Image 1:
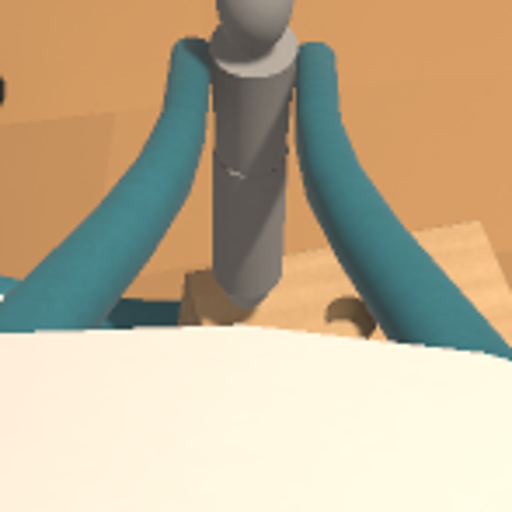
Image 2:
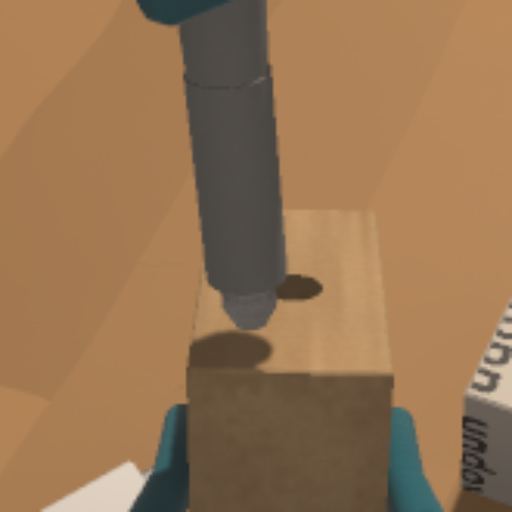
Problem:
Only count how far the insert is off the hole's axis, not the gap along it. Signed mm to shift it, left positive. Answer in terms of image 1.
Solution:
-12.9 mm

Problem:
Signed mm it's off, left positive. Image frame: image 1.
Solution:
12.9 mm

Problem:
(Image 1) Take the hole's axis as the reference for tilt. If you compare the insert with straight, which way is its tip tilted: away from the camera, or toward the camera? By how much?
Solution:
Toward the camera, 2 degrees

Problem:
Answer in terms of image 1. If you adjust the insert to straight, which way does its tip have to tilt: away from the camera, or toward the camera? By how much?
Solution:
Away from the camera, 2 degrees

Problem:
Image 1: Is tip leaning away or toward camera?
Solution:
toward

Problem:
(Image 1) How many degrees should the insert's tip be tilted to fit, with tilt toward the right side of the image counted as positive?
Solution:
-6°
